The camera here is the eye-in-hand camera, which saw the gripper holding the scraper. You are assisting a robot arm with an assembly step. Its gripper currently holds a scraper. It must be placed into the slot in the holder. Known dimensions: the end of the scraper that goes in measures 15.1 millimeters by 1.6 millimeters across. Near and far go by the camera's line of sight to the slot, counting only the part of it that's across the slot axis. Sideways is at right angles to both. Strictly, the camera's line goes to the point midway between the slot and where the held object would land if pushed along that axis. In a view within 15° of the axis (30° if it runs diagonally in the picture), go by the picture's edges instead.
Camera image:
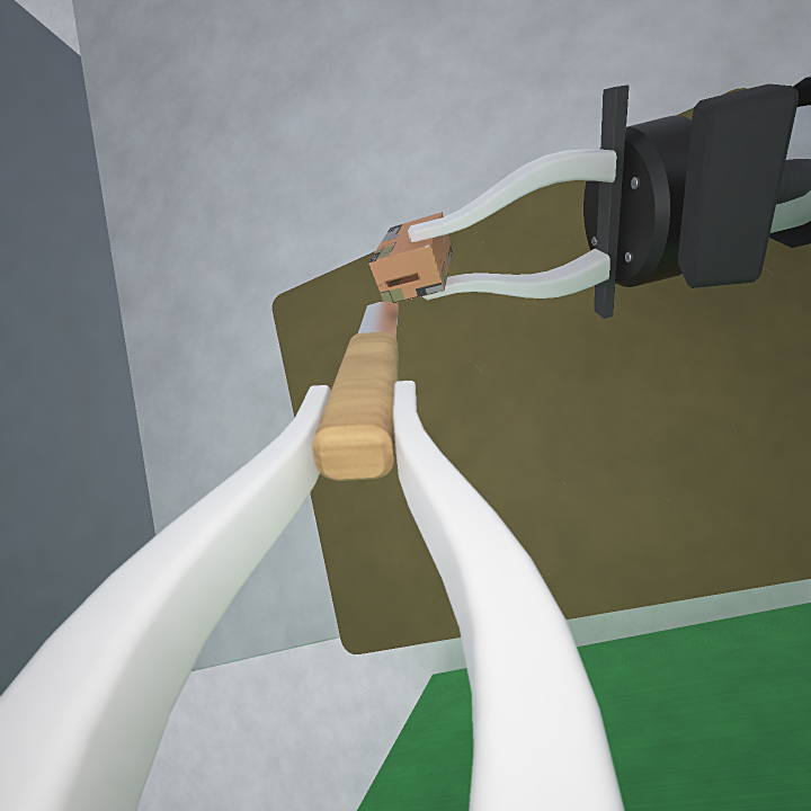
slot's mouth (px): [402, 281]
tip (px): [383, 302]
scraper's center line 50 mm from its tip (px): [377, 332]
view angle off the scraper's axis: 14°
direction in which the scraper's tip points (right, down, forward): [-0.01, -0.45, 0.89]
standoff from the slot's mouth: 5.3 mm
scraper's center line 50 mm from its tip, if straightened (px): [359, 355]
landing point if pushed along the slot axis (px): [385, 298]
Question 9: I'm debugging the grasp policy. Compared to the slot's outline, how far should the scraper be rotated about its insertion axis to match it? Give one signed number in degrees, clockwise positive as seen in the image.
-14°
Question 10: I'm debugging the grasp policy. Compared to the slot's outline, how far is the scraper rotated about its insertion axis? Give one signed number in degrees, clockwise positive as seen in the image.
14°
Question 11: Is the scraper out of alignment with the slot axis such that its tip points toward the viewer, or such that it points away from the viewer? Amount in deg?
away, 14°
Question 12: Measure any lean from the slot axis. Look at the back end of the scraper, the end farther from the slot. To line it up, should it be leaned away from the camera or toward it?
Away
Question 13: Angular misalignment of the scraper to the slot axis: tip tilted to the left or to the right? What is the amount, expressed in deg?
left, 3°
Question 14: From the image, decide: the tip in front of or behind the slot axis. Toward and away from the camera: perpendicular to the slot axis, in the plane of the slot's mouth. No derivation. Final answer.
behind
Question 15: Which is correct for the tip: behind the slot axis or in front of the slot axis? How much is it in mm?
behind, 12.1 mm
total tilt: 15°
